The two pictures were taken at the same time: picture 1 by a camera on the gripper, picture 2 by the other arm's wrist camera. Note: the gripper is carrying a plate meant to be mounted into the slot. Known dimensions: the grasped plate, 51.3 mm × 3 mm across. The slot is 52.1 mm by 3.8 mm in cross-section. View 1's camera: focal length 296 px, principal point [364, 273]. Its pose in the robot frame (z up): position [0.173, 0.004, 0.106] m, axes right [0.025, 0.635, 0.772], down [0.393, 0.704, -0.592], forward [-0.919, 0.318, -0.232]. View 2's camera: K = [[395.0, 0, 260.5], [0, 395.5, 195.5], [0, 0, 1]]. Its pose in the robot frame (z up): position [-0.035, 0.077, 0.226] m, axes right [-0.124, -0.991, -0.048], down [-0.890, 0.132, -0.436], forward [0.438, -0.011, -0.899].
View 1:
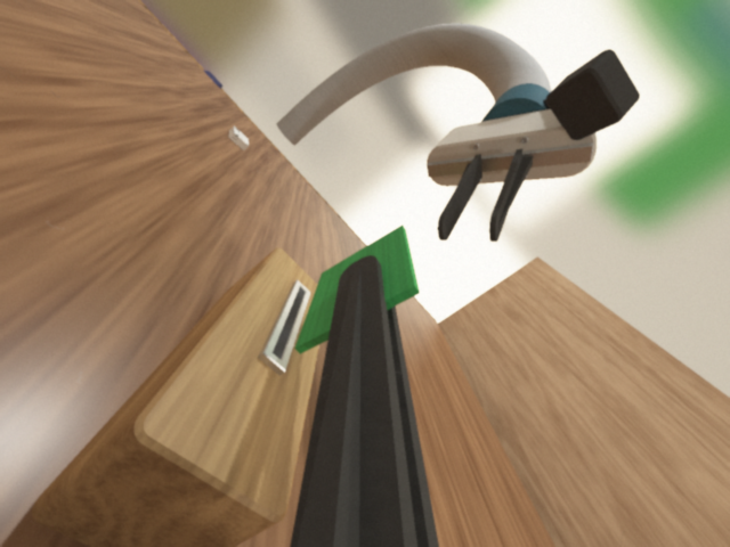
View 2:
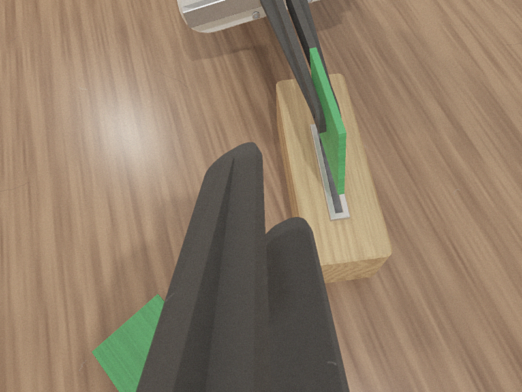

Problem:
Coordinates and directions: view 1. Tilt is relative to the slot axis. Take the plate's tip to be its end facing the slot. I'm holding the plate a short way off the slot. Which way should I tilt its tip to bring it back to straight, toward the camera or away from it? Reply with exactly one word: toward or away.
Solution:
toward

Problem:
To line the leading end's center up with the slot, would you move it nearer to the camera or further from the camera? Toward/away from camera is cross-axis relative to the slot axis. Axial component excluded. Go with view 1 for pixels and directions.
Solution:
further

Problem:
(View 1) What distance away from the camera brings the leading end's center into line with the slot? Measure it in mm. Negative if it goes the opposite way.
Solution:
+2.2

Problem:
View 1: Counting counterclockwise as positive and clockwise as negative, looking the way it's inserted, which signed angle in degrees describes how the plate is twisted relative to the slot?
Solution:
2°

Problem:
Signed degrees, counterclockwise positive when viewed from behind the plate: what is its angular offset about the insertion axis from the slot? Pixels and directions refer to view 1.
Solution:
+2

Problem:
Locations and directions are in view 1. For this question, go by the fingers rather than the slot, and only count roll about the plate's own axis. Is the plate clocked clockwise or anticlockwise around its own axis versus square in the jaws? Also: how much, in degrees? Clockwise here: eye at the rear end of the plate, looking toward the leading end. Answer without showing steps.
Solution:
clockwise, 2°

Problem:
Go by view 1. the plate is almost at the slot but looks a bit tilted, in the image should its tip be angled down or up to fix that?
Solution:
its tip should be angled down.

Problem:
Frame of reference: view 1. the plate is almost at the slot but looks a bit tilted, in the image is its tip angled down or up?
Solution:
its tip is angled up.
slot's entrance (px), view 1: [292, 315]
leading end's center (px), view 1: [312, 306]
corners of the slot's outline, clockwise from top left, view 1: [300, 285], [306, 291], [281, 359], [273, 352]
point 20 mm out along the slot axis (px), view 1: [328, 288]
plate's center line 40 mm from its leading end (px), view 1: [398, 258]
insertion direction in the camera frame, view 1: [-0.77, 0.59, 0.23]
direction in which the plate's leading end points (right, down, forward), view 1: [-0.83, 0.47, 0.30]
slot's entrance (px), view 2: [329, 167]
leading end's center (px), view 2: [328, 152]
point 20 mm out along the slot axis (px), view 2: [333, 146]
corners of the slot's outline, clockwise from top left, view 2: [316, 127], [323, 126], [343, 211], [335, 212]
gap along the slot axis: 10.7 mm
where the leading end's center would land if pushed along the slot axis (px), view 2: [326, 163]
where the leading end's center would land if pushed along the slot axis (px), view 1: [293, 321]
